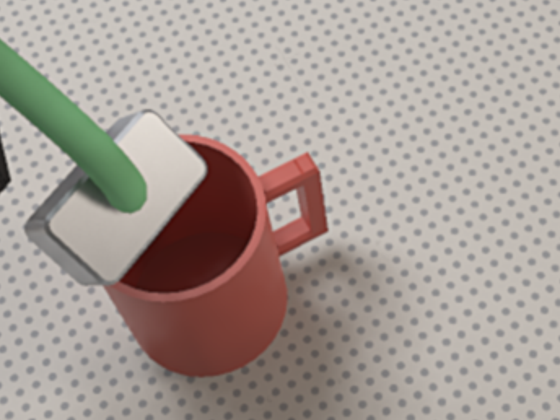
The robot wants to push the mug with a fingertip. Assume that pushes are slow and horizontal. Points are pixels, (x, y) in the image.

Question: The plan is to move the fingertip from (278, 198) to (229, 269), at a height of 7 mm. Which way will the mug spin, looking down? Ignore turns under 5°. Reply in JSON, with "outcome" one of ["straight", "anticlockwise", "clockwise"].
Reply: {"outcome": "straight"}
